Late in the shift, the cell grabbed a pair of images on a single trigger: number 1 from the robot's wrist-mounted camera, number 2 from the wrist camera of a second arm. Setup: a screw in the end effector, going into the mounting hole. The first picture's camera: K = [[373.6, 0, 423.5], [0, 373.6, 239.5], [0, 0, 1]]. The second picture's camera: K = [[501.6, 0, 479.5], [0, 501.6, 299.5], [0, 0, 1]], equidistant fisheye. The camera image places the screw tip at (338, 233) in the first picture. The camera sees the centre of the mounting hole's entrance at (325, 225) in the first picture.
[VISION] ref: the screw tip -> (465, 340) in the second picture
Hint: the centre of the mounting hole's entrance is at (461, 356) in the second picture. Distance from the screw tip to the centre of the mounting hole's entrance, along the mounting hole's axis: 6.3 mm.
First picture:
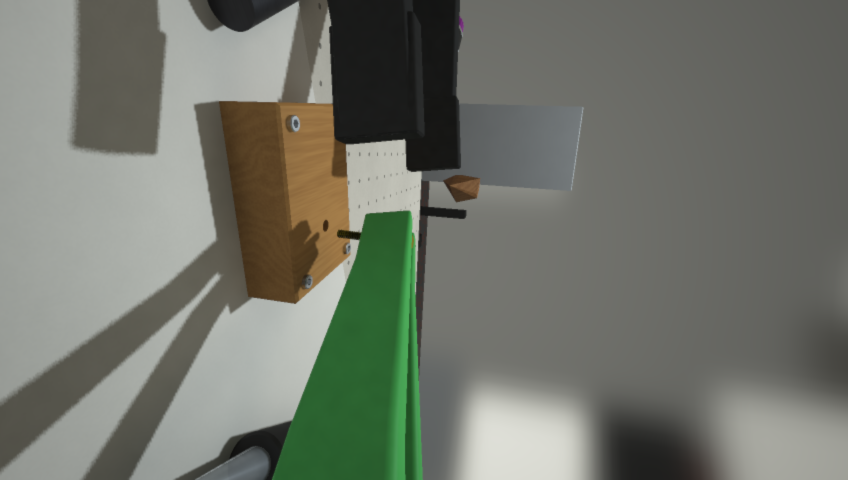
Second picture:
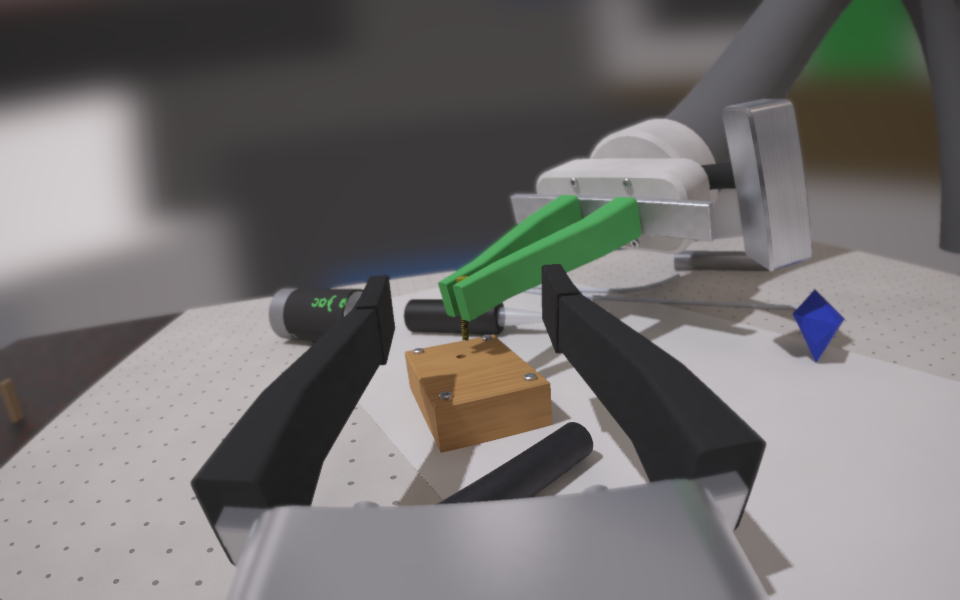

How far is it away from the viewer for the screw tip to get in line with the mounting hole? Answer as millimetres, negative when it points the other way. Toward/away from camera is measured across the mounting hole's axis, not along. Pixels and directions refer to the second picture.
-2.0

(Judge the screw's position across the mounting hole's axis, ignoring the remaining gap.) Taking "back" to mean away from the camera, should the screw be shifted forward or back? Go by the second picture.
forward

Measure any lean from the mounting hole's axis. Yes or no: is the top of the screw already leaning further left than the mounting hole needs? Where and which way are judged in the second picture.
no

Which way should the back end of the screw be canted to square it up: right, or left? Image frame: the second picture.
It should be canted left.
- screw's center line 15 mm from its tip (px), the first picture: (379, 238)
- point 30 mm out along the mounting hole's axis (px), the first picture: (407, 233)
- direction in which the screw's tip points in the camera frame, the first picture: [-0.96, -0.12, 0.26]
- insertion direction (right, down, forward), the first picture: [-0.97, -0.10, 0.20]
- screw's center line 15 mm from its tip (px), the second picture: (464, 305)
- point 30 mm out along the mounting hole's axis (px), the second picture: (453, 286)
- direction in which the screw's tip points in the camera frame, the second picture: [0.03, 0.97, 0.24]
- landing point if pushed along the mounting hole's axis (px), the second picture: (467, 354)
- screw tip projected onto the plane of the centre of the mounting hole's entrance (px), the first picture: (321, 231)

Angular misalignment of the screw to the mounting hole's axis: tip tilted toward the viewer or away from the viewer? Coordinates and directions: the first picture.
away

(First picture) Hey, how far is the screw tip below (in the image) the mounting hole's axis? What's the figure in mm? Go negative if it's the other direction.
2.2

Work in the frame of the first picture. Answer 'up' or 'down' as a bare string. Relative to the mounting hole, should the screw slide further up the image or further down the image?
up
